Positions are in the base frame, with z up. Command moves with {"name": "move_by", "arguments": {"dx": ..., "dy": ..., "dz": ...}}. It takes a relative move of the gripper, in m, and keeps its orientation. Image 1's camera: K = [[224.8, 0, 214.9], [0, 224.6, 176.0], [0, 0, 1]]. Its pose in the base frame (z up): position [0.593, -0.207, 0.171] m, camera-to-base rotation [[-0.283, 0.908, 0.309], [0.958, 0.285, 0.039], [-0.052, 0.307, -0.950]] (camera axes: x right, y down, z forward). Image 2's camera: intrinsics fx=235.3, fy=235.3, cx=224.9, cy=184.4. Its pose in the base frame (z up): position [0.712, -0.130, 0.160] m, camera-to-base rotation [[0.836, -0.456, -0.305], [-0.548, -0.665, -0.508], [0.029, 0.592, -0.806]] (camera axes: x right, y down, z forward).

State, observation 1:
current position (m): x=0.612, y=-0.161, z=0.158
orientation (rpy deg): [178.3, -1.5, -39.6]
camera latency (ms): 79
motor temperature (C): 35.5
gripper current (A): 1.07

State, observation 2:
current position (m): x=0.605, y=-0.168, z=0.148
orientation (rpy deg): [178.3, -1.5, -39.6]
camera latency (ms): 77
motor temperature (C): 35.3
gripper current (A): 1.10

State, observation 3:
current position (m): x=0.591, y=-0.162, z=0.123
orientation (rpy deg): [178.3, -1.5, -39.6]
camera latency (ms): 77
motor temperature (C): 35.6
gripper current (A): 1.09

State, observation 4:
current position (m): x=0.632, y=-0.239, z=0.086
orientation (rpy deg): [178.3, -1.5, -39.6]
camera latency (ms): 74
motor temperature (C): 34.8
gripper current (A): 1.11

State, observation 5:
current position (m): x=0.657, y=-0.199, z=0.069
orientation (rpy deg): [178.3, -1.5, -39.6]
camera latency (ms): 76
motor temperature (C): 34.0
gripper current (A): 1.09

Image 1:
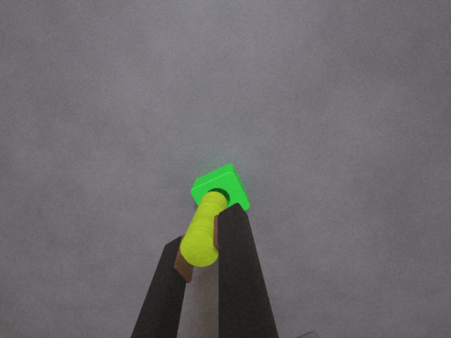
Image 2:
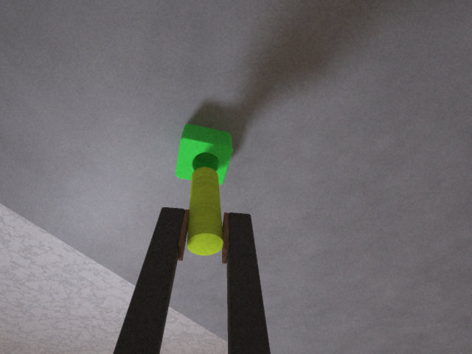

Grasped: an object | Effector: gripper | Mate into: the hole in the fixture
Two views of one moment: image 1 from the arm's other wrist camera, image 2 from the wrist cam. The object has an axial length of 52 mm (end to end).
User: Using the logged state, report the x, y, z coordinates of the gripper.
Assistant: x=0.657, y=-0.199, z=0.069
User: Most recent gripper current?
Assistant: 1.09 A
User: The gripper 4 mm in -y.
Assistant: {"name": "move_by", "arguments": {"dx": 0.000, "dy": -0.004, "dz": 0.000}}
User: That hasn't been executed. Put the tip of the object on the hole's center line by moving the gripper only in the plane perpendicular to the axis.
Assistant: {"name": "move_by", "arguments": {"dx": 0.002, "dy": 0.002, "dz": 0.000}}
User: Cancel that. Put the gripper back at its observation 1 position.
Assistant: {"name": "move_by", "arguments": {"dx": -0.045, "dy": 0.038, "dz": 0.089}}
